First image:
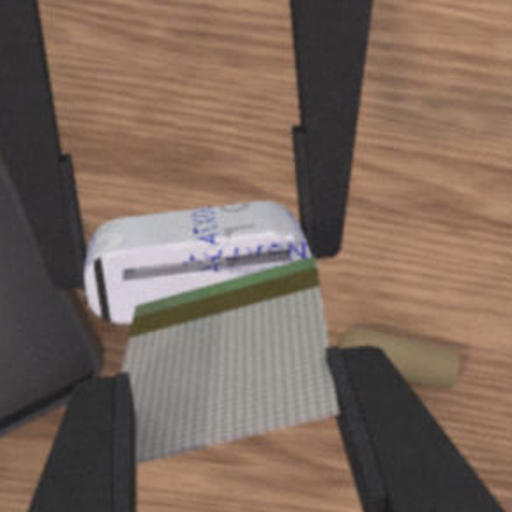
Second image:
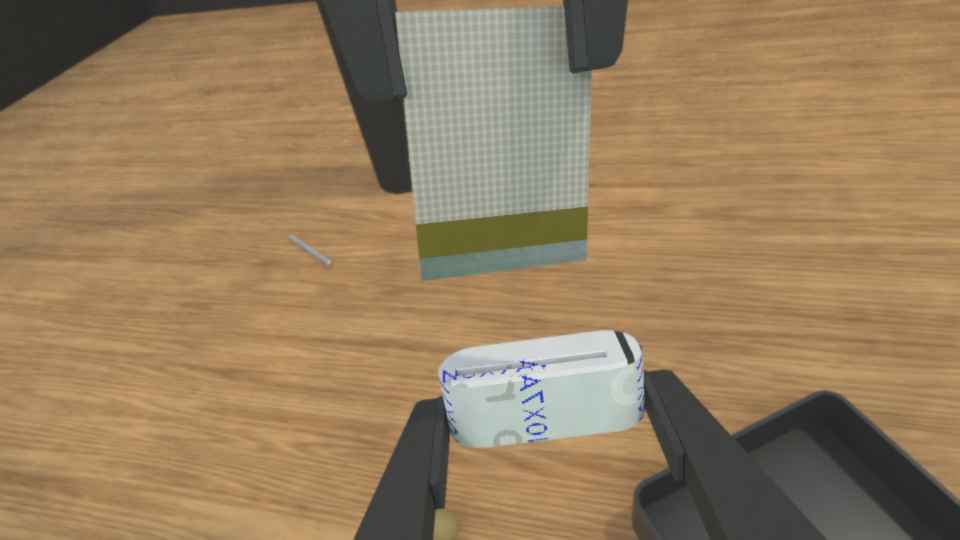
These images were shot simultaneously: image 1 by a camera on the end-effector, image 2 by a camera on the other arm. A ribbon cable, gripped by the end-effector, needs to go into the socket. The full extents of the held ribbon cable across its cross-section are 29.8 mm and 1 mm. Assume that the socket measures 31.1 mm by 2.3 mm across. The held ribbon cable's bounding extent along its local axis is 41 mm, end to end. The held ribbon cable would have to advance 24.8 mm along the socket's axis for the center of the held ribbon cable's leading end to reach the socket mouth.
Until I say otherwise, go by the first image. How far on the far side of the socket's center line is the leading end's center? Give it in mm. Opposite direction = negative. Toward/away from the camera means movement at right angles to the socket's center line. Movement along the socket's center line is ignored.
-8.3
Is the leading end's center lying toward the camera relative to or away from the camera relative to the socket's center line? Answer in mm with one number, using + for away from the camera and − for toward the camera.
-8.3
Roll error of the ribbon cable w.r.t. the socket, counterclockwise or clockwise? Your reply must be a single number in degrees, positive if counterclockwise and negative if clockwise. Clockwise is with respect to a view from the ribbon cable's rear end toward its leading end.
12.3
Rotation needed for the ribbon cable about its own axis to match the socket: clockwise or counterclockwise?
clockwise
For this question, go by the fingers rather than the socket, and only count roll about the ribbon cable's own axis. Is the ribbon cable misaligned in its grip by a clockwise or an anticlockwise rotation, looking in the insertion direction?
Anticlockwise
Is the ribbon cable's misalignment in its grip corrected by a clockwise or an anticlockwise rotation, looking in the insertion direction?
Clockwise
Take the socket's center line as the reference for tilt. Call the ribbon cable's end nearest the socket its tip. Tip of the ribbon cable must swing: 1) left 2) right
1
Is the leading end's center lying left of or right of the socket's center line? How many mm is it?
right, 2.5 mm
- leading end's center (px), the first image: [224, 283]
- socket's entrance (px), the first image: [206, 266]
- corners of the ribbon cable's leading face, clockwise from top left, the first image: [136, 305], [313, 256], [315, 262], [139, 310]
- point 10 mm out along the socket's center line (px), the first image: [210, 290]
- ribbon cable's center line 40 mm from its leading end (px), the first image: [217, 435]
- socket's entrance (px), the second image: [530, 362]
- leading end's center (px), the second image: [505, 269]
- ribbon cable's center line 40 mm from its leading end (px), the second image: [497, 19]
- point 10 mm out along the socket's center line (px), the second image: [524, 320]
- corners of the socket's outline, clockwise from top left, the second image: [456, 369], [604, 350], [606, 356], [456, 375]
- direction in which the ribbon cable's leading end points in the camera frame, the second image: [0.04, 0.92, 0.39]
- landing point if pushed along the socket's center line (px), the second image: [522, 387]
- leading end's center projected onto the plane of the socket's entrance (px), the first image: [213, 223]
